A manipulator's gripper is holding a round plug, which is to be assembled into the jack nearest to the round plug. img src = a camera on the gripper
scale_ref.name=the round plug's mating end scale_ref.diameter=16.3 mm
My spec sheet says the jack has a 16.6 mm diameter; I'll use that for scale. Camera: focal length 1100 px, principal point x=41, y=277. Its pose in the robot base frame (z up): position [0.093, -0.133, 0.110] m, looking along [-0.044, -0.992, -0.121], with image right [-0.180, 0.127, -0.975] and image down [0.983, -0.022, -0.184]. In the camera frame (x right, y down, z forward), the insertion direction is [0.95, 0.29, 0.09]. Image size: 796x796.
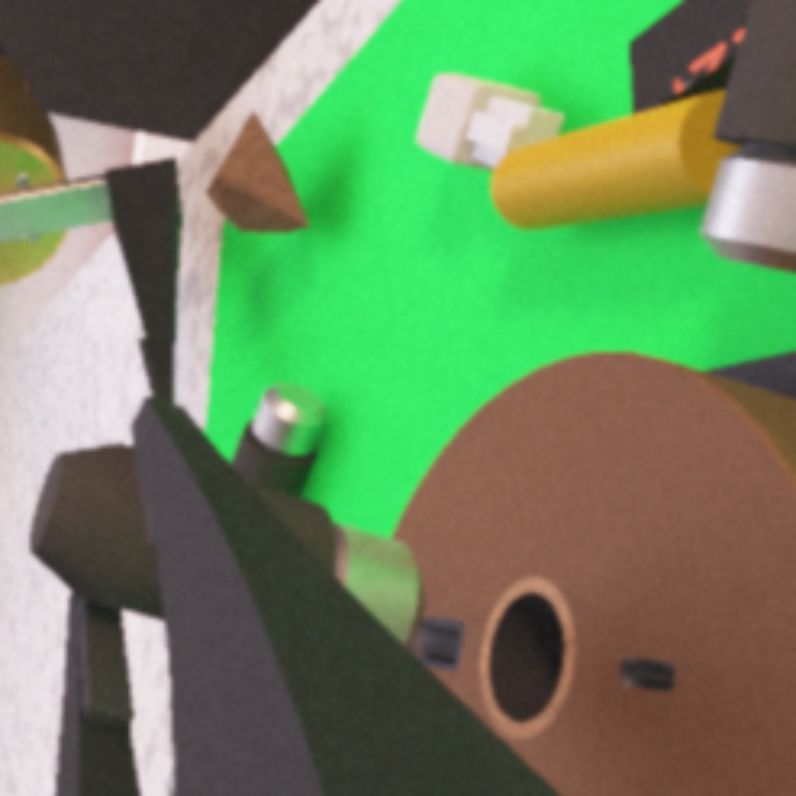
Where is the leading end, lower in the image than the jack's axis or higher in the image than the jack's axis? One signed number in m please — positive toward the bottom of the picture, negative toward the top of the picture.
-0.0014
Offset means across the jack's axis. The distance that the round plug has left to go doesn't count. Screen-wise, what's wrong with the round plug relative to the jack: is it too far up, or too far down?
It's too far up on the screen.
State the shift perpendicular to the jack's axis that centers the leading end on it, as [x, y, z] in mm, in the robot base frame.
[1.5, -0.6, 0.1]
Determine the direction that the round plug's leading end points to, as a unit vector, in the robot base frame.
[0.12, 0.02, -0.99]
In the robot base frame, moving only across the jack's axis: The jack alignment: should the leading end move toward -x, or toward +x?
+x
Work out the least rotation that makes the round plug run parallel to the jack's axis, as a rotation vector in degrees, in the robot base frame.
[0, 1, 0]
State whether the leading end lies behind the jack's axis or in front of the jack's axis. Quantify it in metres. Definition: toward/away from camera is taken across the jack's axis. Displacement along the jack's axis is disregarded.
0.0009 m in front
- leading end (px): x=402, y=609
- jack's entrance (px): x=525, y=656
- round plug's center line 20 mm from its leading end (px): x=256, y=565
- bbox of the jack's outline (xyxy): [488, 592, 565, 722]
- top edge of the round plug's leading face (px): x=411, y=565
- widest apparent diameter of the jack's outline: 131 px
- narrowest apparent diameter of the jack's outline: 75 px
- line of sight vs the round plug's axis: 63.0°
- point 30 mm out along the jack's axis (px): x=309, y=594
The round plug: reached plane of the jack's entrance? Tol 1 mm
no
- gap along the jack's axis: 0.0180 m
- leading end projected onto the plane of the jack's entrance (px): x=530, y=646
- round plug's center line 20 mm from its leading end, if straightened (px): x=255, y=568
